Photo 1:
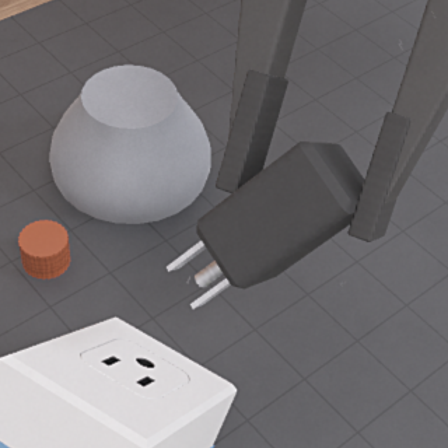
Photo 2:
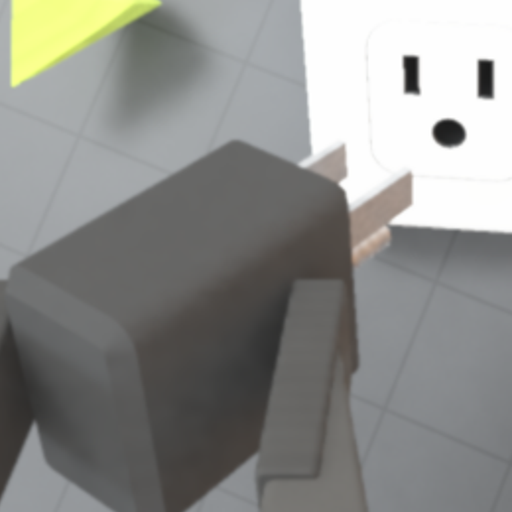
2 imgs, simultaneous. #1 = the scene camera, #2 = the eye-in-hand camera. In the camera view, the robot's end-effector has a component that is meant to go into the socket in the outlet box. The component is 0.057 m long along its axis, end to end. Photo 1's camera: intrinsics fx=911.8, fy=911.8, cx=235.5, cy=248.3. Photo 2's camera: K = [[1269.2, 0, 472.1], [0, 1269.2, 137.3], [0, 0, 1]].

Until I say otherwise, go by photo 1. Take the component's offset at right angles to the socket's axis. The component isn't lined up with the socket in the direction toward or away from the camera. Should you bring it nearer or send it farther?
Farther

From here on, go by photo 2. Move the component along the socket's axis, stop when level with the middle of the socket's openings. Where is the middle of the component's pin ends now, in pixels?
(413, 98)

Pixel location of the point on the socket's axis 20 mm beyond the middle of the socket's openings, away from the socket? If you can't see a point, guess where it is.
(431, 164)

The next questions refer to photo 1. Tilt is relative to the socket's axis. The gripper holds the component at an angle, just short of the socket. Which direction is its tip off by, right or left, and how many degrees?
Left, 28 degrees

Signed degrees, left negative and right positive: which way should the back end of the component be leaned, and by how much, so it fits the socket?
-28°

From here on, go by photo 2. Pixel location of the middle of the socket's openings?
(448, 103)

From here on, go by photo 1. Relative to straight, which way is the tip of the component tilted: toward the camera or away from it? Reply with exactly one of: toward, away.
away

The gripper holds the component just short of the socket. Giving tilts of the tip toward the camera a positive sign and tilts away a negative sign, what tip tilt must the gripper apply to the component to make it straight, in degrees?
+10°

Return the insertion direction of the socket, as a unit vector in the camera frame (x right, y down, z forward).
[-0.38, 0.89, 0.26]

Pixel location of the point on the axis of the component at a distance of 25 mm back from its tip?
(256, 236)

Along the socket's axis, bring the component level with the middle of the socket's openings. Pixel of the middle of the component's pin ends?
(152, 377)

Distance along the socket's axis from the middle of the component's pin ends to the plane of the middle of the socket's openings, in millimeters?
31.8 mm

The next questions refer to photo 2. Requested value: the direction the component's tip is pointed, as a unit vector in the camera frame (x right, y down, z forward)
[0.60, -0.41, 0.69]

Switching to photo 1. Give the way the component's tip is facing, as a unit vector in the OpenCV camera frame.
[-0.75, 0.55, 0.36]

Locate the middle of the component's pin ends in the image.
(190, 284)

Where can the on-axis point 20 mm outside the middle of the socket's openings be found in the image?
(159, 309)

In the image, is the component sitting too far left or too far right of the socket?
Right

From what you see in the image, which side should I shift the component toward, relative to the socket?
The left

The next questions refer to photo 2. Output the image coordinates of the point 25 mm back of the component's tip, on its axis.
(261, 281)

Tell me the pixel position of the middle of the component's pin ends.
(379, 199)

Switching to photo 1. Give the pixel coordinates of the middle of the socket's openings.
(136, 367)
